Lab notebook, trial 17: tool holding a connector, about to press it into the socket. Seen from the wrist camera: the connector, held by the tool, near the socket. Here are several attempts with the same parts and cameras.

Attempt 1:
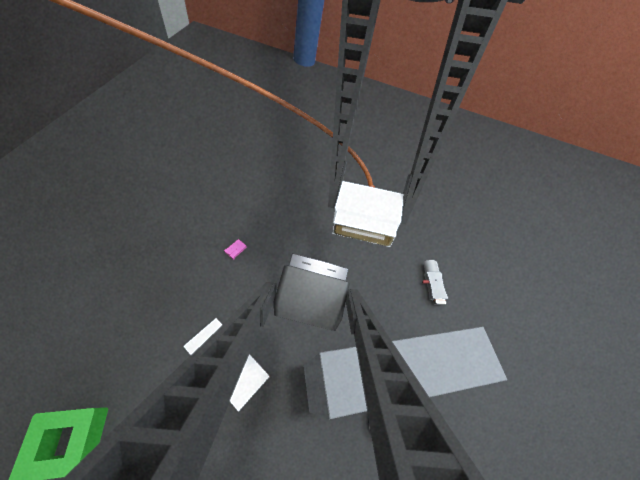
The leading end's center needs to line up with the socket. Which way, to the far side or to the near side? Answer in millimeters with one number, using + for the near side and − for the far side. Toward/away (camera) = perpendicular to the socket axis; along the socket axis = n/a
+1.0

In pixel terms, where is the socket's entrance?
(362, 235)

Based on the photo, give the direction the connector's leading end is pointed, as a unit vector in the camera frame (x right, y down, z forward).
[0.23, -0.92, 0.31]

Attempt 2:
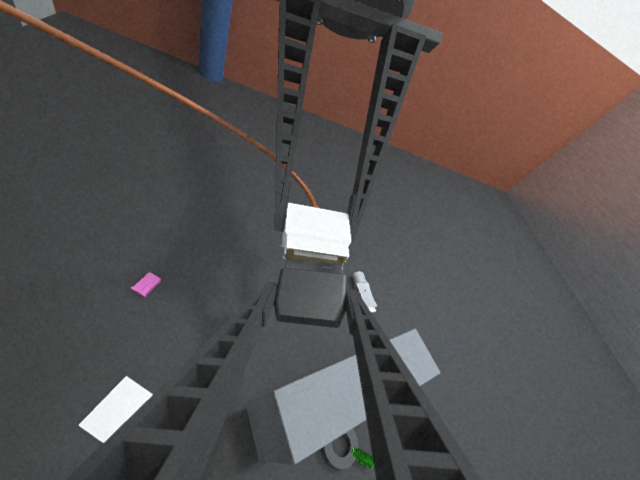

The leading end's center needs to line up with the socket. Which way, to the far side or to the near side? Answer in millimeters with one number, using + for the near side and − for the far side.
+2.5

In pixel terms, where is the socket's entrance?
(316, 257)

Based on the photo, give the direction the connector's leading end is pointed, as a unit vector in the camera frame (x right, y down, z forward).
[0.09, -0.80, 0.60]

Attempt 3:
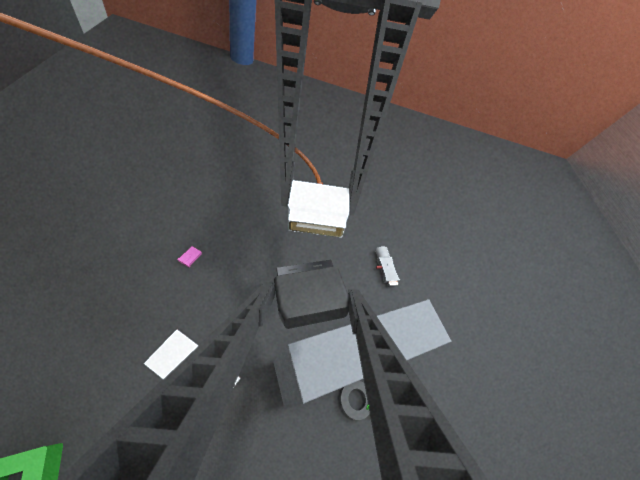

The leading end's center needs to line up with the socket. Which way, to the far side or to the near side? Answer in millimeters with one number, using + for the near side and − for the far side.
-0.4

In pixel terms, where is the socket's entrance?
(316, 229)

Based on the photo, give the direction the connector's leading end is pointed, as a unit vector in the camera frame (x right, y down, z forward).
[-0.24, -0.68, 0.70]

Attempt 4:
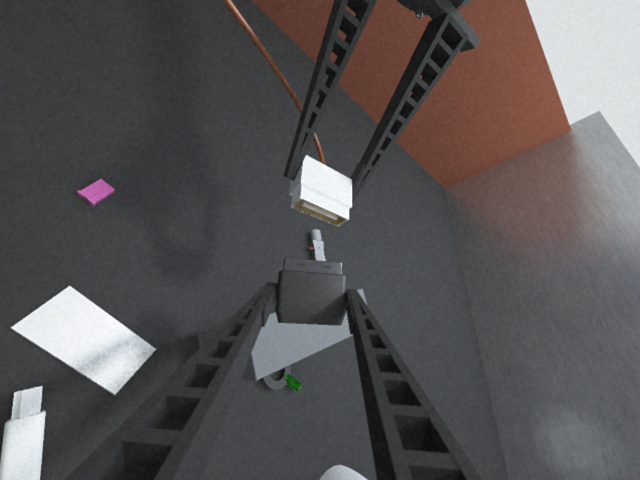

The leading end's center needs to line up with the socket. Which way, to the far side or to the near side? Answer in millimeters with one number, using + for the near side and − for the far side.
-1.5

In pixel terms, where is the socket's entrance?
(320, 213)

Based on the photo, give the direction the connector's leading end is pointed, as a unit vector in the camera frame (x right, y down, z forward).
[0.04, -0.94, 0.33]

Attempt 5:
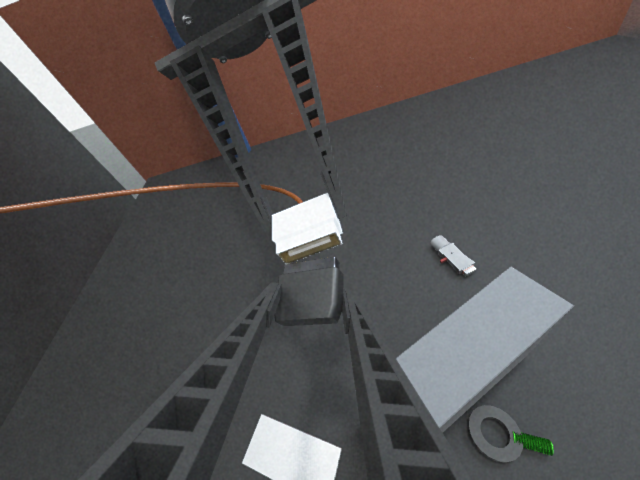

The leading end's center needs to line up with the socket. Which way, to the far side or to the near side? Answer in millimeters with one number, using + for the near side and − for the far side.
+6.2

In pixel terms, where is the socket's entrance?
(309, 248)

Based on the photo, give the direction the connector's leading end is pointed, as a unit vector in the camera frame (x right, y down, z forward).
[0.07, -0.84, 0.54]

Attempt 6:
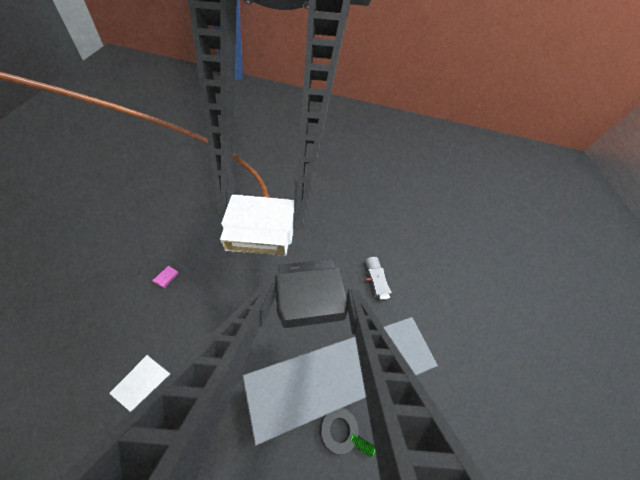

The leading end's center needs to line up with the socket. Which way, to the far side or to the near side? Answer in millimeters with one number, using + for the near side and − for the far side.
+0.2

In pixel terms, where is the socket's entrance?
(254, 247)

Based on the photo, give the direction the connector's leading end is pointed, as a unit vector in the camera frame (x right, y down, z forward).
[-0.16, -0.77, 0.62]

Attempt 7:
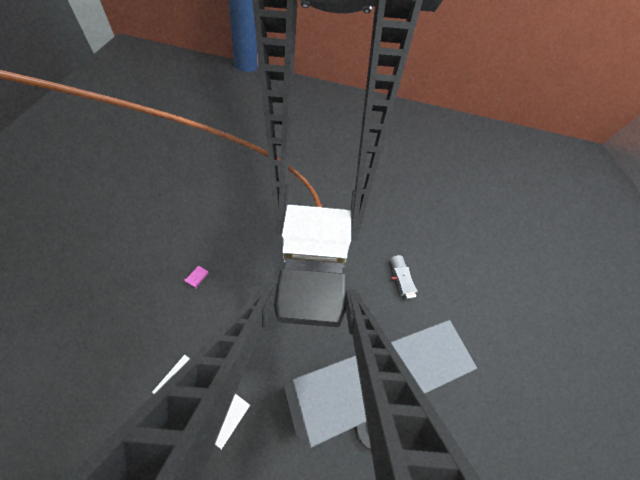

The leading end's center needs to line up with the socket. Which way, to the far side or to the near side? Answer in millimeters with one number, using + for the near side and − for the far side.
0.0

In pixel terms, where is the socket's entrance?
(314, 259)

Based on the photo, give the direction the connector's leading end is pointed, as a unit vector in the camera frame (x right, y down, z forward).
[0.07, -0.84, 0.54]

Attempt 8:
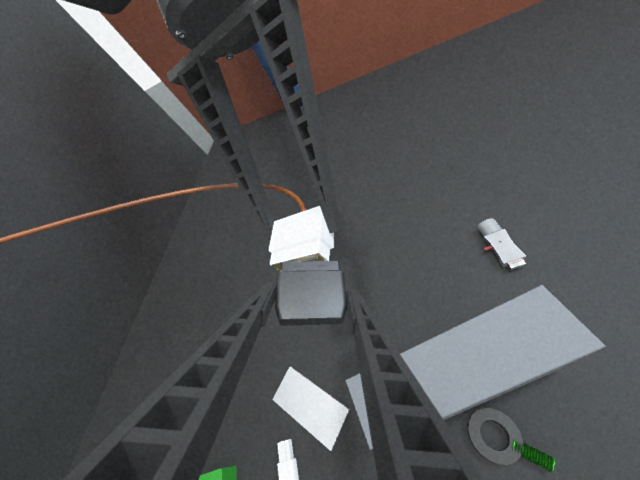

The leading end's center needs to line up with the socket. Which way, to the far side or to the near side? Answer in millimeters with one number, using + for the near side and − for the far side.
-7.3

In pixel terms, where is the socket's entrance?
(298, 263)

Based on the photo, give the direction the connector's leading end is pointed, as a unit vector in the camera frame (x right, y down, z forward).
[-0.04, -0.81, 0.59]
